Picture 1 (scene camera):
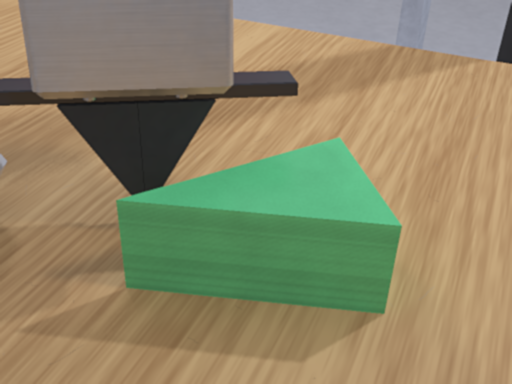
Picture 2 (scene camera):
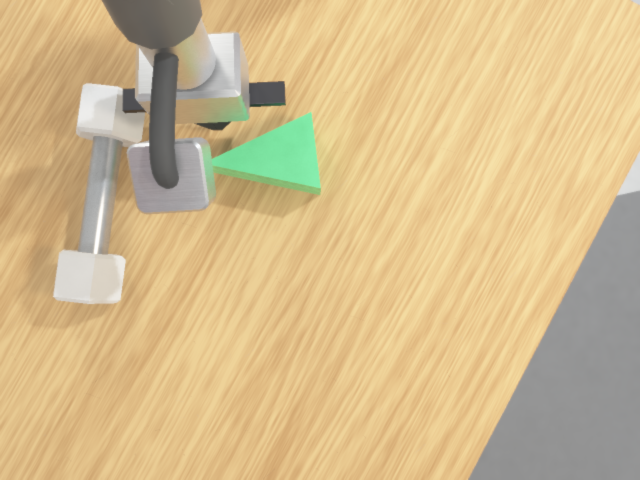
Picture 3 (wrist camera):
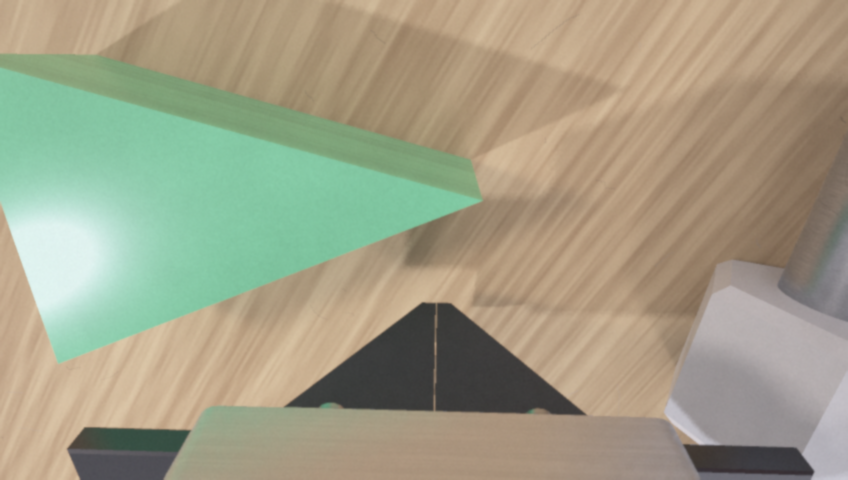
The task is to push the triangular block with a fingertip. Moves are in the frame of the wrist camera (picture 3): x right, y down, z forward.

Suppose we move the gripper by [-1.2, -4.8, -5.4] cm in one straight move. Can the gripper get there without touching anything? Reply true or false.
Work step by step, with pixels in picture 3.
Path of the gripper's tip: [435, 326] to [371, 90]
Height above the table: 1.6 cm to 5.1 cm
After 3.0 cm, a finger hits the triangular block at [366, 243].
Answer: false
